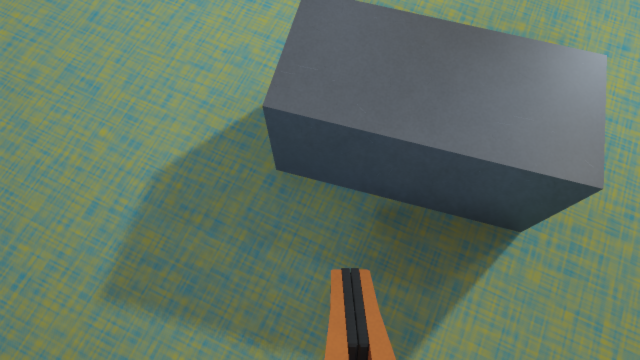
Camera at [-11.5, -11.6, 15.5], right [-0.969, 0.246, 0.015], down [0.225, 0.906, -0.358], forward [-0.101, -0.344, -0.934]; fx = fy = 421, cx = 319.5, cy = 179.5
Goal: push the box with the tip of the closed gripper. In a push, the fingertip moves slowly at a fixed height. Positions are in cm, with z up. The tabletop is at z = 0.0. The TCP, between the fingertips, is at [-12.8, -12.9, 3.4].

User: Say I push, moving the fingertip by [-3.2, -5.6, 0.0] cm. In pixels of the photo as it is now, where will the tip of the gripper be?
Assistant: [397, 91]

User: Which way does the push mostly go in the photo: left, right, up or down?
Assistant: up

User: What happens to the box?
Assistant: It slides, and turns clockwise by about 20° (seen from above).

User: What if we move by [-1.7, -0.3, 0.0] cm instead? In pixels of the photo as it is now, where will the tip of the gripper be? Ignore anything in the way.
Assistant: [403, 253]

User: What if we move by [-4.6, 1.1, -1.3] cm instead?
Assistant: [497, 283]
